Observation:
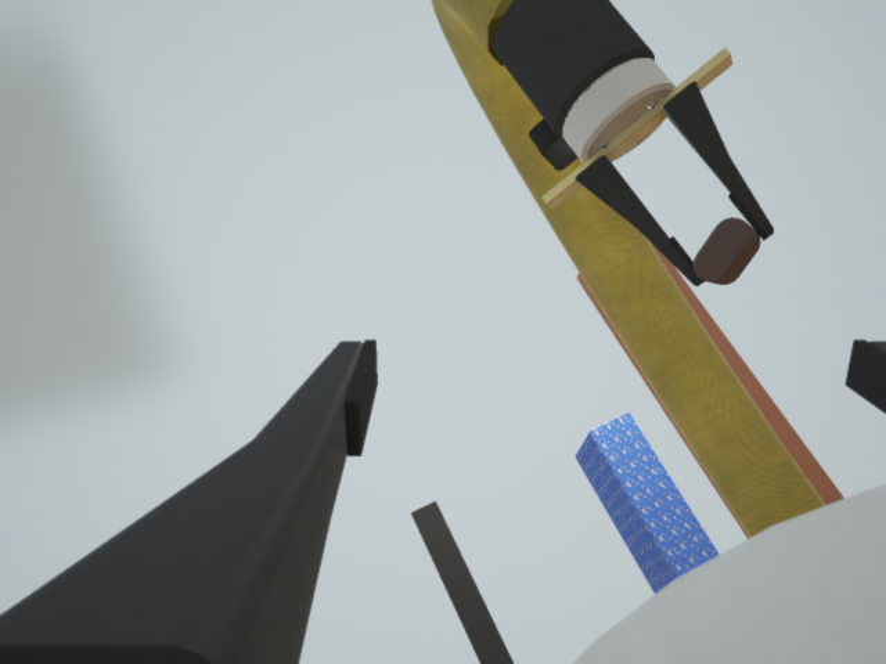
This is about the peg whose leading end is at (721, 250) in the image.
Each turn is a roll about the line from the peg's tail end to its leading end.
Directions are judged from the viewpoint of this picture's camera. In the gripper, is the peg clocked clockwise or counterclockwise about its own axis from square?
Counterclockwise

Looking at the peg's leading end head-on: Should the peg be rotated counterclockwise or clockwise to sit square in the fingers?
Clockwise

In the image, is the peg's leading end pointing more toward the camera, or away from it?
Toward

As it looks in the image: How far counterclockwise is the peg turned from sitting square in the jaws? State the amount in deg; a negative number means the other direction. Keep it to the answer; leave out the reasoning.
20

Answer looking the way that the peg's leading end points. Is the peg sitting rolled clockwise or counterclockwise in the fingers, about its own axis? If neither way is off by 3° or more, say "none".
Clockwise
